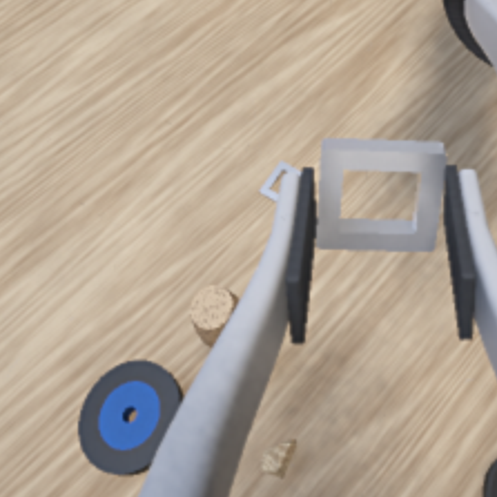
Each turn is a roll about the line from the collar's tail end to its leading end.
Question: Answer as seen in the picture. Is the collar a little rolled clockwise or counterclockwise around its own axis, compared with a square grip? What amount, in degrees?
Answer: 5.1° clockwise
